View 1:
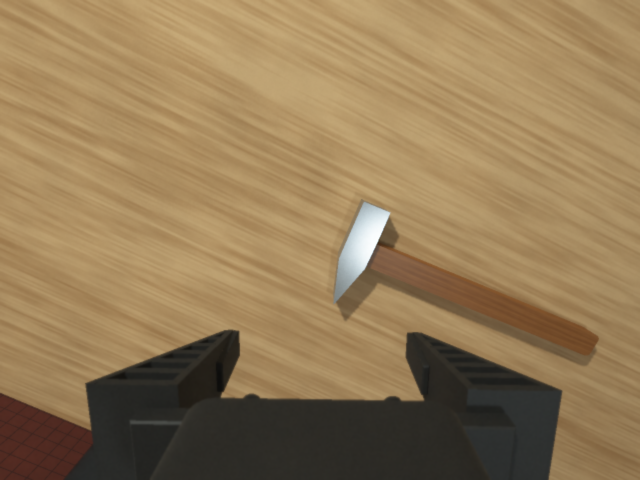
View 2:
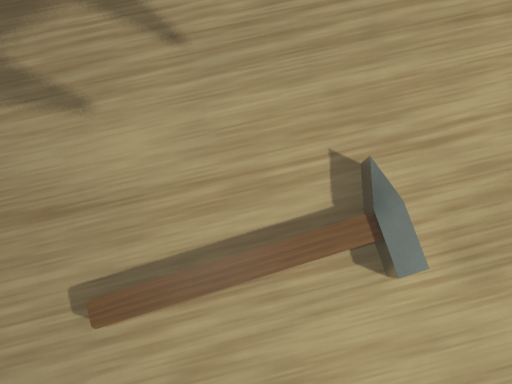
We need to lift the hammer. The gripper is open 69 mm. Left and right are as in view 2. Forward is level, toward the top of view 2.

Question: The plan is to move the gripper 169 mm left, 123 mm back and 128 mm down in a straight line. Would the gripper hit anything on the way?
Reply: No.
